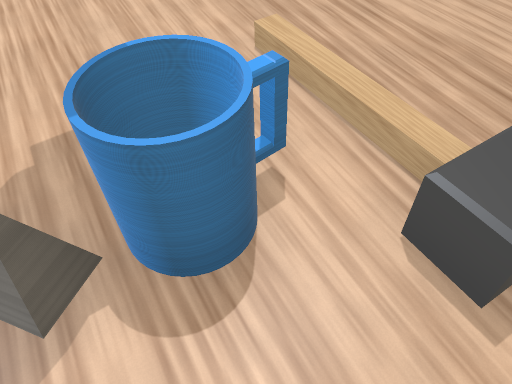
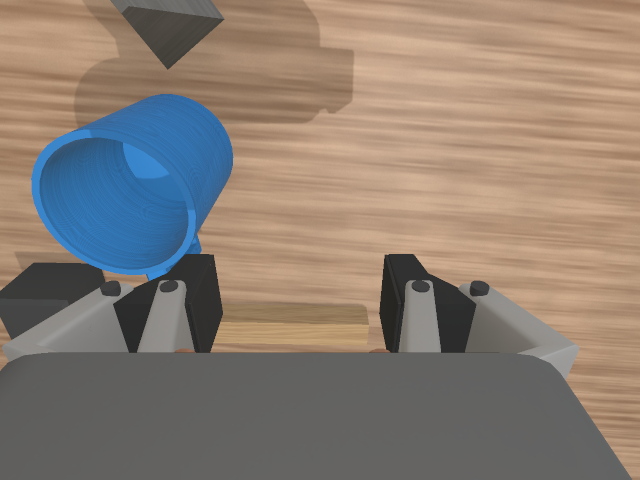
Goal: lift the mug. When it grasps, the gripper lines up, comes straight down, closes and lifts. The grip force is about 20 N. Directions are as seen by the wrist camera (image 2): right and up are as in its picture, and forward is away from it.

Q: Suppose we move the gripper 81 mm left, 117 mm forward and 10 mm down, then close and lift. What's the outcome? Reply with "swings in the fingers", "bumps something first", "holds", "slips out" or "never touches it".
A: holds

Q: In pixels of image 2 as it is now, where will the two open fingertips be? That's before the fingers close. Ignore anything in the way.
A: (137, 279) and (221, 279)

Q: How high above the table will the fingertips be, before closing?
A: 56 mm

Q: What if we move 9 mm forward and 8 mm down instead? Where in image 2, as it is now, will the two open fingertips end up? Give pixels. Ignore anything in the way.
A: (225, 306) and (377, 306)

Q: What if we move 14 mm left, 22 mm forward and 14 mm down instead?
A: (197, 315) and (335, 315)

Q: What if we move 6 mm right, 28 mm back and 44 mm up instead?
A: (212, 119) and (423, 119)

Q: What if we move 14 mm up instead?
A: (218, 240) and (381, 240)

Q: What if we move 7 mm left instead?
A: (198, 285) and (361, 285)

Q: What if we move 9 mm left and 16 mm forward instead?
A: (206, 279) and (349, 279)

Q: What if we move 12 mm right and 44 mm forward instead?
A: (273, 273) and (394, 273)

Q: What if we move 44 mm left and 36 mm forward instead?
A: (134, 274) and (260, 274)
